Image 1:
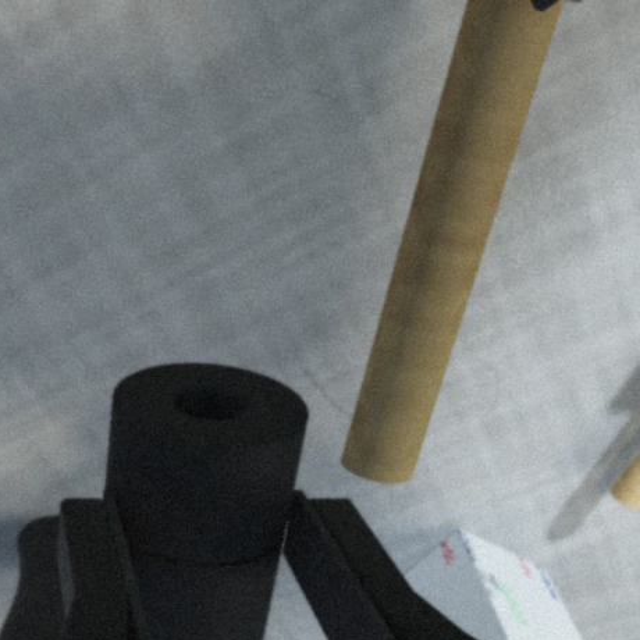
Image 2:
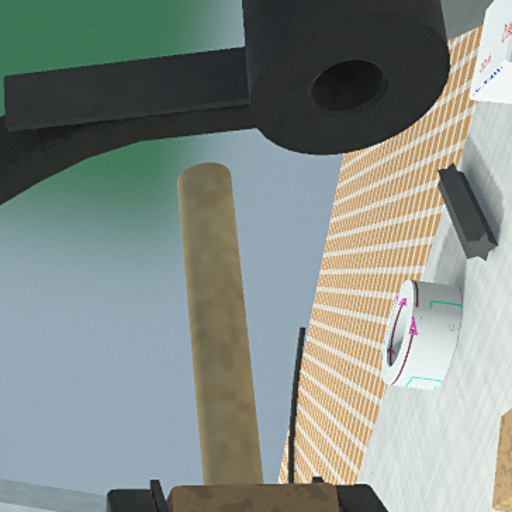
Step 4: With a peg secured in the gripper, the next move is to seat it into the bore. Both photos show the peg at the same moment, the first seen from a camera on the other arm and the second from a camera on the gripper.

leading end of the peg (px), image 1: (376, 467)
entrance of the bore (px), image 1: (209, 402)
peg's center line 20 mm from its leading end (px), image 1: (444, 236)
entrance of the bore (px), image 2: (347, 90)
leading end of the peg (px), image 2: (203, 179)
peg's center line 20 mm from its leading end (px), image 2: (219, 340)
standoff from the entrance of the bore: 0.3 mm
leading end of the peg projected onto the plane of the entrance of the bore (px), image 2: (203, 177)
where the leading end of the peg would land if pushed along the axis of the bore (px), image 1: (375, 470)
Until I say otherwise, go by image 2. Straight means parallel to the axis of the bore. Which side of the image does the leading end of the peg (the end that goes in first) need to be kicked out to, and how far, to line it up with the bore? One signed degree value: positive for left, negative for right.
-2°
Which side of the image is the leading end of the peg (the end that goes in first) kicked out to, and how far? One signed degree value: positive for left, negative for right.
2°
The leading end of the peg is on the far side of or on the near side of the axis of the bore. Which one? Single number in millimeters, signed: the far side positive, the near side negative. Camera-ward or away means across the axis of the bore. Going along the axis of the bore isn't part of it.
9.3
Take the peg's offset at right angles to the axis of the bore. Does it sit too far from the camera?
Yes.
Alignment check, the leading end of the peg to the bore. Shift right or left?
right
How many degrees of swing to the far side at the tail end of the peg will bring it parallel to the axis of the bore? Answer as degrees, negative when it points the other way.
-4
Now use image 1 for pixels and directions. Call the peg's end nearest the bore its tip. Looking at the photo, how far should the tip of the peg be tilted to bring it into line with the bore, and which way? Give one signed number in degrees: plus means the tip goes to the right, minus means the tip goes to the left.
2°
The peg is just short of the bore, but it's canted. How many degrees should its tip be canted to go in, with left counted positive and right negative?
-2°
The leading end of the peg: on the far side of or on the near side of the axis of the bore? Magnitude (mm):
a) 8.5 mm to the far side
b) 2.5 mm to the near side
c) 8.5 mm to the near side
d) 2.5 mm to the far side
c
